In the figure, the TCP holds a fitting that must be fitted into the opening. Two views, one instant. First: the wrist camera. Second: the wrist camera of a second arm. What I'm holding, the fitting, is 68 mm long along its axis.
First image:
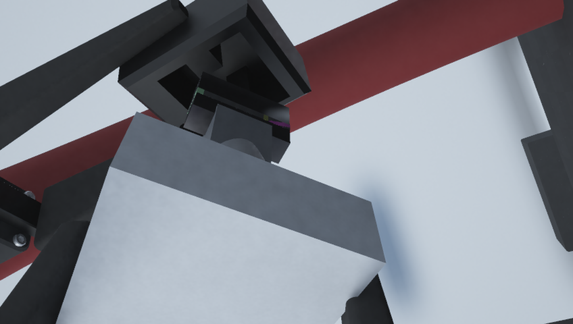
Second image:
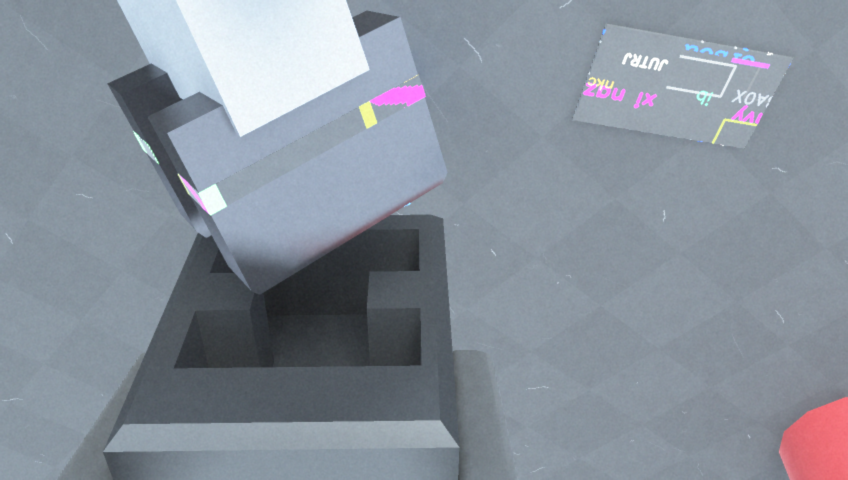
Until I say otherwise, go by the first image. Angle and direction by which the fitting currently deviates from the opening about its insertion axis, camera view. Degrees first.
34° counterclockwise
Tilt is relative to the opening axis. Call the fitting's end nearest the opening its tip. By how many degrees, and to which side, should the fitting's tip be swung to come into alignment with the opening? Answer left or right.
8 degrees, left
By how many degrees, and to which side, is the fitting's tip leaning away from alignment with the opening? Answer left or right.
8 degrees, right
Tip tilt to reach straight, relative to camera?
14° toward the camera.
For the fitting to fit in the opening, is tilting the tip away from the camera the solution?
No
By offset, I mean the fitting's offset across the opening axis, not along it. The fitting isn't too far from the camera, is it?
Yes, it is.
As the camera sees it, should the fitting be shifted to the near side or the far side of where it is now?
the near side
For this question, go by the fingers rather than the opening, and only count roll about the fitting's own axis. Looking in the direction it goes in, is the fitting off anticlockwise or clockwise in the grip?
clockwise
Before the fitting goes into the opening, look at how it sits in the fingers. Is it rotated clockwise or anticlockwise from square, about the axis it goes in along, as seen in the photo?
It's rotated clockwise from square.
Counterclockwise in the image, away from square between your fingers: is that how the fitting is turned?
No
